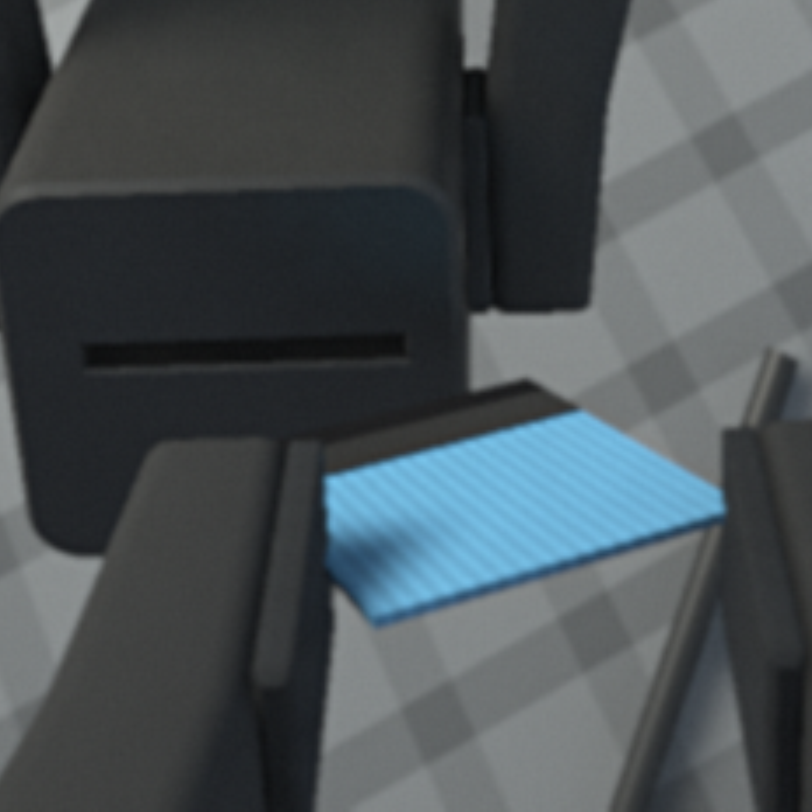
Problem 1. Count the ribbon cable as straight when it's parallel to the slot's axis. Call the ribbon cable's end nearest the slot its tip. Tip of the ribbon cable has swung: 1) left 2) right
1

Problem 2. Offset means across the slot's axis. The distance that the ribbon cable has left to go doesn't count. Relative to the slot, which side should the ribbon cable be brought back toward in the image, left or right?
Left

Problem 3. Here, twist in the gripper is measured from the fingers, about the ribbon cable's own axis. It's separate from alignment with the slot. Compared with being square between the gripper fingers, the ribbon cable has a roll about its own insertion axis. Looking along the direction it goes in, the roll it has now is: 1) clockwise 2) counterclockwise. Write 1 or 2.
2

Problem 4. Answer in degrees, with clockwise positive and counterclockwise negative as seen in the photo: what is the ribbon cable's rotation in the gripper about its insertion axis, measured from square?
-5.1°

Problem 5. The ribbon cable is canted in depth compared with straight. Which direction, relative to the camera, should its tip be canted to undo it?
Toward the camera

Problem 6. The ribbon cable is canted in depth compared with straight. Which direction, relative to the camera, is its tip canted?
Away from the camera
